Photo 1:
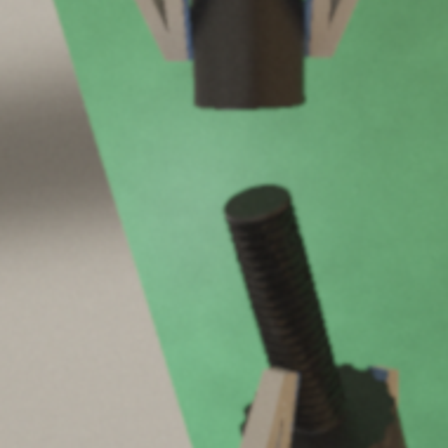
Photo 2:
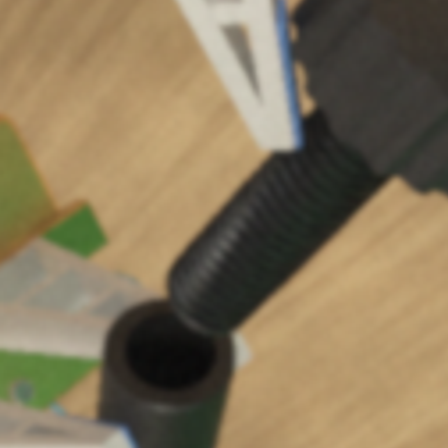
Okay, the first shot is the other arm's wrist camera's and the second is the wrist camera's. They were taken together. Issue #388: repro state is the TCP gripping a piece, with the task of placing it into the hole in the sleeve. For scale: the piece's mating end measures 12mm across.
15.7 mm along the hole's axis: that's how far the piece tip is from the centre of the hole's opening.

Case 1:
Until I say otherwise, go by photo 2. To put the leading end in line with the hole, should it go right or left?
Left
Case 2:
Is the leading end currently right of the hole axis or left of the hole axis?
Right
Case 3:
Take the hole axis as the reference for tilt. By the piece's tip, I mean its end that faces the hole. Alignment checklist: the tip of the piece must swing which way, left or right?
right
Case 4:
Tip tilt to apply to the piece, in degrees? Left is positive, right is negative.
-21°
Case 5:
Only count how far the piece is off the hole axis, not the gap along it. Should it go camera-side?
No.
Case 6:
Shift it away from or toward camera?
Away
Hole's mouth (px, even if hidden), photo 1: (249, 105)
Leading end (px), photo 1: (256, 200)
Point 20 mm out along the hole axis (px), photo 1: (252, 230)
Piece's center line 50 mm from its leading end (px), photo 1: (322, 437)
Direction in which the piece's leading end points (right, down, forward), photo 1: [-0.27, -0.90, -0.35]
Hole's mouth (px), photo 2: (170, 351)
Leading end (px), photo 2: (206, 295)
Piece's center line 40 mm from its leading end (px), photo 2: (385, 108)
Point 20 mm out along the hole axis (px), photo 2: (186, 261)
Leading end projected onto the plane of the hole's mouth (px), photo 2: (192, 363)
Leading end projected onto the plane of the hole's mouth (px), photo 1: (254, 104)
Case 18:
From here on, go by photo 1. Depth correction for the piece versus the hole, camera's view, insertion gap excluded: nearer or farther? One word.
nearer
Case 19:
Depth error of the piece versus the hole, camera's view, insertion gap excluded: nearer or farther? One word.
farther
